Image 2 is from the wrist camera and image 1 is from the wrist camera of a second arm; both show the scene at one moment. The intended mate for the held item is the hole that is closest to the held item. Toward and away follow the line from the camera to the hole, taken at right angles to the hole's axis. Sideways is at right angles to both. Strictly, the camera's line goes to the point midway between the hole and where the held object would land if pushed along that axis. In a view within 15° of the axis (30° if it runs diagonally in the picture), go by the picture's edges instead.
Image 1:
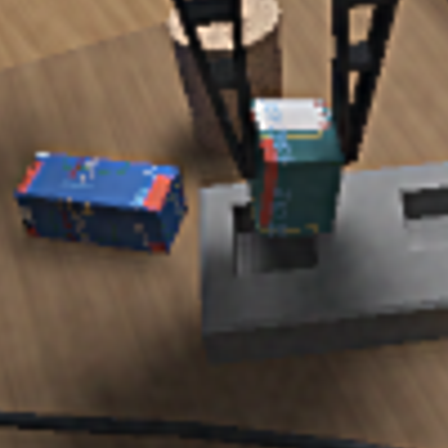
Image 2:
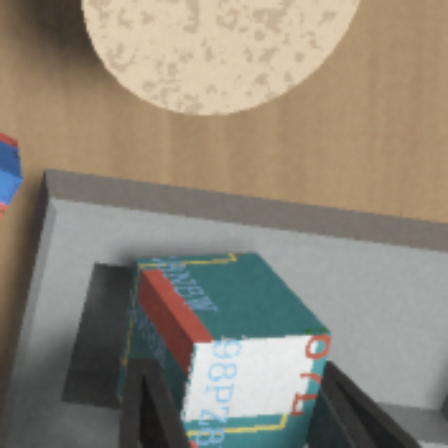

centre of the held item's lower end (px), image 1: (287, 203)
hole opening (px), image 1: (273, 234)
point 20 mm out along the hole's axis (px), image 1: (264, 175)
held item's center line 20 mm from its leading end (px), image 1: (296, 141)
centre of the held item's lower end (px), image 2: (183, 324)
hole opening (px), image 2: (141, 343)
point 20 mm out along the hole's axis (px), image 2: (161, 416)
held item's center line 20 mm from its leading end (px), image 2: (237, 399)
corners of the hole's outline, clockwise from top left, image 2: (94, 262), (229, 280), (186, 419), (60, 401)
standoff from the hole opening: 4 mm
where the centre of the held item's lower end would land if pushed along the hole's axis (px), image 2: (179, 311)
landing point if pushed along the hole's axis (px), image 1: (289, 215)
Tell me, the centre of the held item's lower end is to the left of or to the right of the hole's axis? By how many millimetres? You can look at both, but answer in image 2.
right, 7 mm
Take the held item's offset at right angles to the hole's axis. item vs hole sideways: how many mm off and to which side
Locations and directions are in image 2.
7 mm, right
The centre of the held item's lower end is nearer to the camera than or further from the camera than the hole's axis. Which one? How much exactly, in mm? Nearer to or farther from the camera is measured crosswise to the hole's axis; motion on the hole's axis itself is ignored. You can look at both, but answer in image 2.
nearer, 4 mm
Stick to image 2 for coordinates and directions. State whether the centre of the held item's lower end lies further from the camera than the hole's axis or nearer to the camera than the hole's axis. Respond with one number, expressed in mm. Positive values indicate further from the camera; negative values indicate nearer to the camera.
-4
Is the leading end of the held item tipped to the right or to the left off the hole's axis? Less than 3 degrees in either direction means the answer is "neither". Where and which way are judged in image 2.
left
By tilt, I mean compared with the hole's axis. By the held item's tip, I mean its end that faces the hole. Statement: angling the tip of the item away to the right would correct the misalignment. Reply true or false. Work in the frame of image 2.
true
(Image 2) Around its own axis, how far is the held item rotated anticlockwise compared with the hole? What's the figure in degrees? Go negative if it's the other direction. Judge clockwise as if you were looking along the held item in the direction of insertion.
6
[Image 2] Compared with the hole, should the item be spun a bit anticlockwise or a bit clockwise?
clockwise
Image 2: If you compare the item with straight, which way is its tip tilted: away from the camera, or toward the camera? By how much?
Toward the camera, 5 degrees
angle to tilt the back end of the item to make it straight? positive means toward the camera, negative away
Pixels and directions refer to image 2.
+5°
